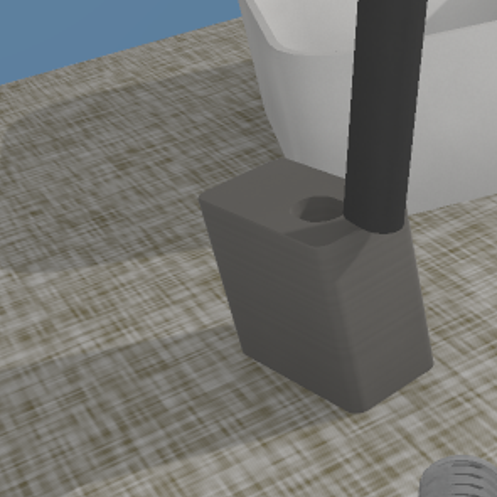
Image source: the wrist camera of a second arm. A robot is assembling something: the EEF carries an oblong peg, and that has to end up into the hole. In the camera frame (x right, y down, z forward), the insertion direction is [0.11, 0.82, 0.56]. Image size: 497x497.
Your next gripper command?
Swing the oblong peg's back end 14° left and 4° away from the camera, pivoting on its leading end. Roll it 3° clockwise, as seen from its back end. Move the oblong peg 10.6 mm left and 13.3 mm away from the camera. Then slide it straight in.
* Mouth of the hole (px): (318, 208)
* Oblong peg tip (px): (373, 218)
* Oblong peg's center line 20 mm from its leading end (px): (381, 126)
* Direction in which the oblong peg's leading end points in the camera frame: [-0.14, 0.81, 0.57]
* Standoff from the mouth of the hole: 1.7 mm
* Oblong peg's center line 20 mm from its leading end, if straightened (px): (355, 125)
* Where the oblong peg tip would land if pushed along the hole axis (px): (374, 226)
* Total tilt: 14°
